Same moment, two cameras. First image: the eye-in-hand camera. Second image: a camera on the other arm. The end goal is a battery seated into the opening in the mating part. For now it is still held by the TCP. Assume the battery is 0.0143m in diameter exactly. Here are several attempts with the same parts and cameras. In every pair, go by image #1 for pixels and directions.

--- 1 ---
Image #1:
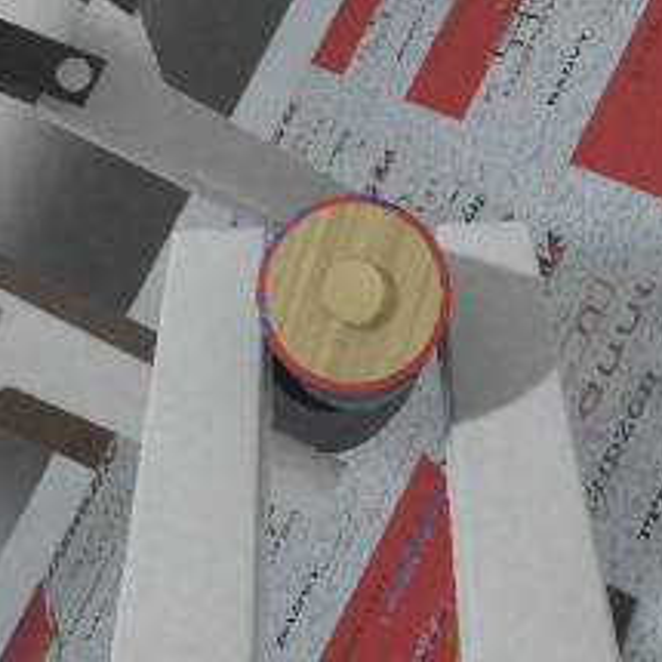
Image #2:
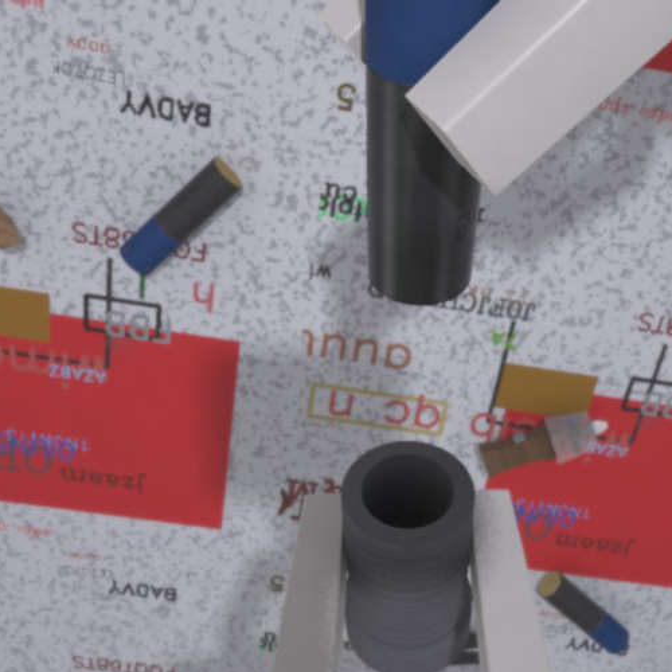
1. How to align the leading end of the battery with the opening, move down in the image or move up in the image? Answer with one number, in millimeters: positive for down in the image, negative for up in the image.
-1.9
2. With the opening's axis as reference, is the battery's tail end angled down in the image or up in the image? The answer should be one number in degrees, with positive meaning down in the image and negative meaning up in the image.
0
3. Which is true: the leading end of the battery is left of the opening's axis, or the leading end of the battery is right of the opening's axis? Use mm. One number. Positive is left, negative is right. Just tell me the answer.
-0.2
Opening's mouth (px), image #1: (329, 344)
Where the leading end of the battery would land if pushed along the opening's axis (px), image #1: (331, 359)
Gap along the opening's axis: 46.0 mm

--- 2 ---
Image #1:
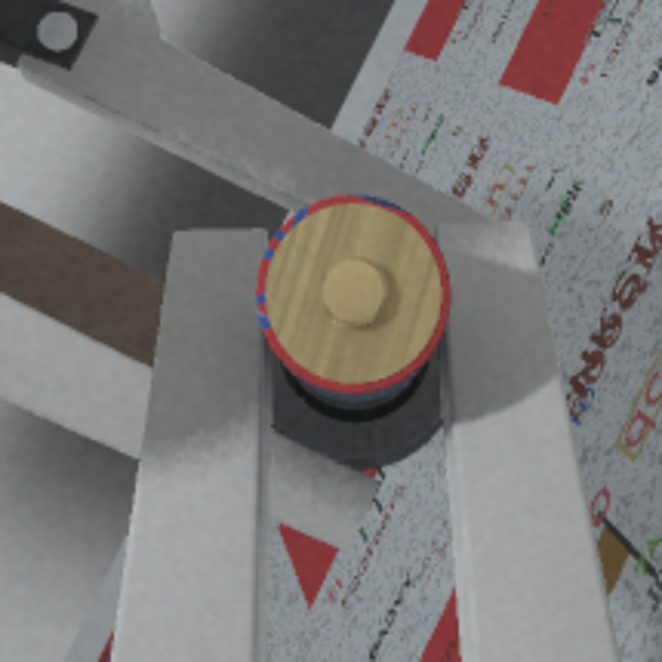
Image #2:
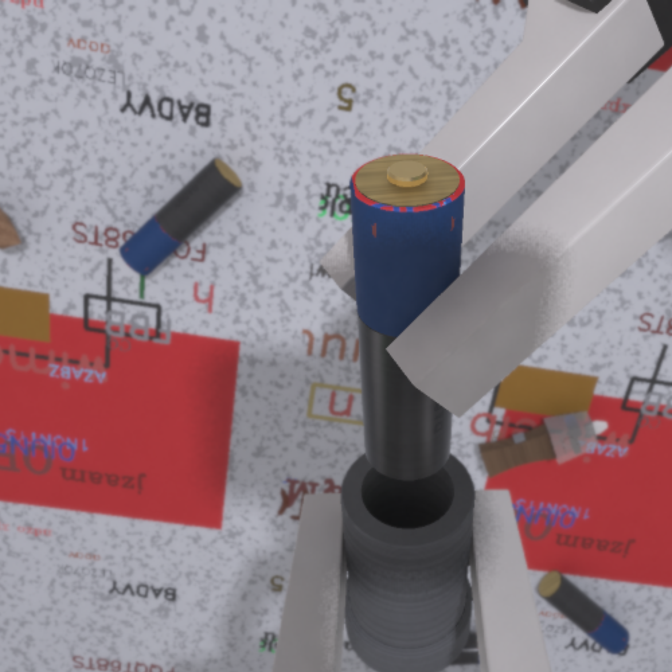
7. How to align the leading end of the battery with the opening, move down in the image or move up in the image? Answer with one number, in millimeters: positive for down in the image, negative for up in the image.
0.0
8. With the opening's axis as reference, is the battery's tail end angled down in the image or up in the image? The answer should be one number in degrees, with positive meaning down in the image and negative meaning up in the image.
0
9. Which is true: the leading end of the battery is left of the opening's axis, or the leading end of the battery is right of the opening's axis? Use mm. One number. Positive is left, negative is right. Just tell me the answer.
0.0
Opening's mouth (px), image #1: (354, 342)
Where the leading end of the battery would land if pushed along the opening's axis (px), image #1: (354, 342)
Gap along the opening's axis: 11.1 mm

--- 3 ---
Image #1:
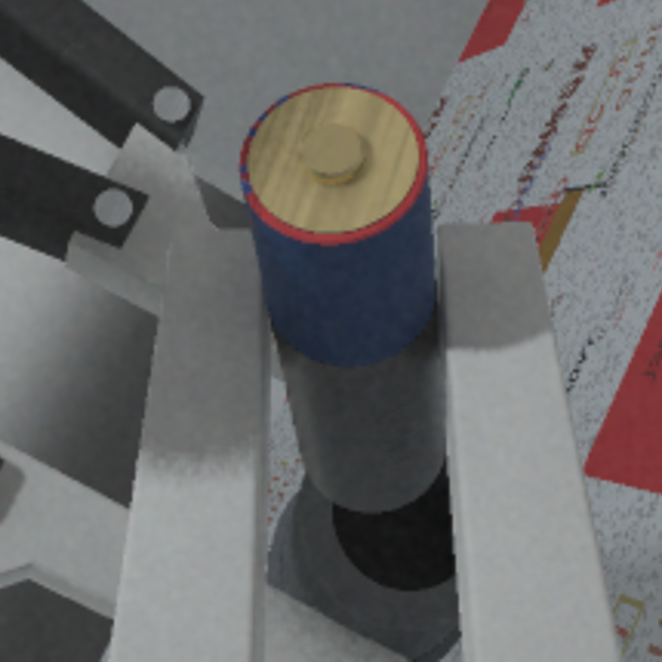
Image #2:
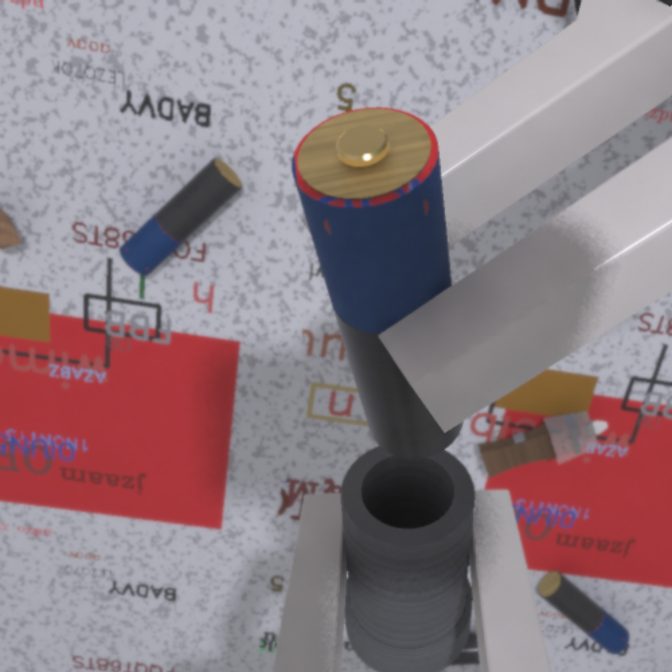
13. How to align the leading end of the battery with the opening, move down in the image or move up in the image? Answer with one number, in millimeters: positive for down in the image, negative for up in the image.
+1.6
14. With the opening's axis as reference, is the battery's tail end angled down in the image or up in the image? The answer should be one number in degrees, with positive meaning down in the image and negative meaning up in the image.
-11
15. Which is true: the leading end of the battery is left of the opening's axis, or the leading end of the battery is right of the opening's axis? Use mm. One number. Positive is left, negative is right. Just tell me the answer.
+6.1
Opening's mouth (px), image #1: (407, 510)
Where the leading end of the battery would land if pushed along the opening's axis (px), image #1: (350, 494)
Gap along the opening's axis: 25.1 mm

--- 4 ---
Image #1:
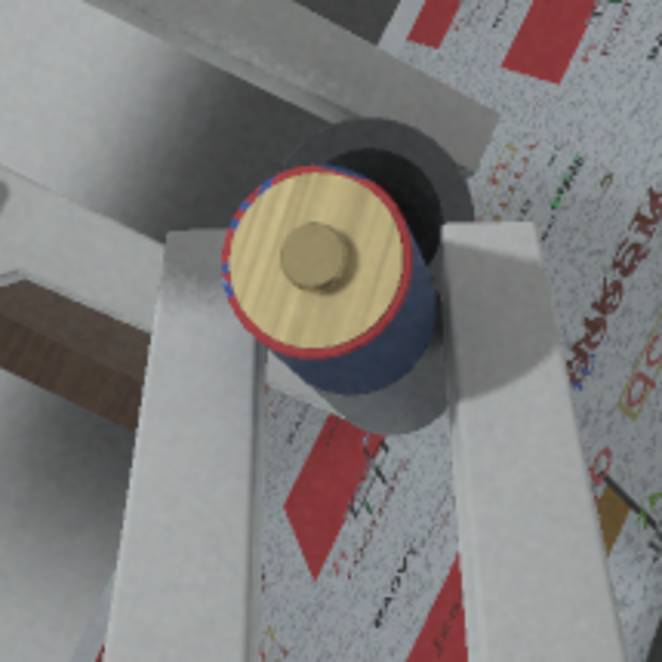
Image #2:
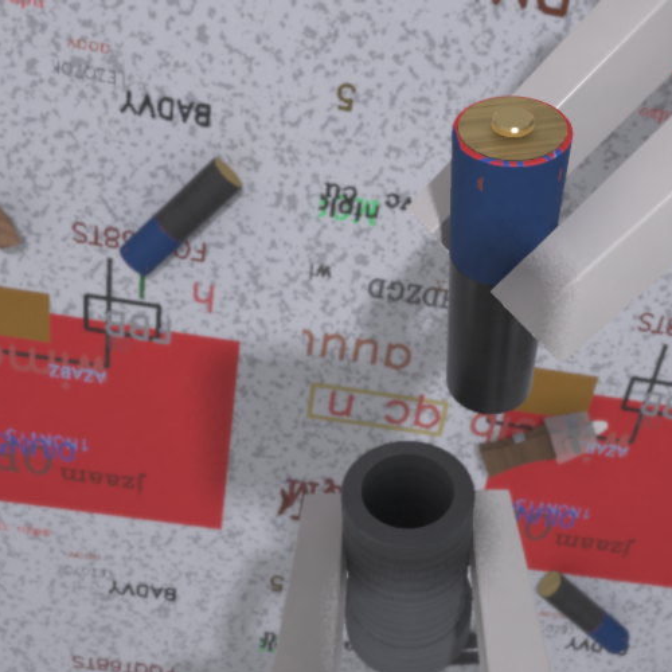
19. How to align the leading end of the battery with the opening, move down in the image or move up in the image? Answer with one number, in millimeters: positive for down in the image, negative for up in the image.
-16.2
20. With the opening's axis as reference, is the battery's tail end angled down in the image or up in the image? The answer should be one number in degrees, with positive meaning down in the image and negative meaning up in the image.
-5
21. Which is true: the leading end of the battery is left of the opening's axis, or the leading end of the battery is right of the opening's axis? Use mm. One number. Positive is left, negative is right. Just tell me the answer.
-1.9
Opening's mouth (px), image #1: (369, 220)
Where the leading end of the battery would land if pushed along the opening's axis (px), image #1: (388, 370)
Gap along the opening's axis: 17.8 mm
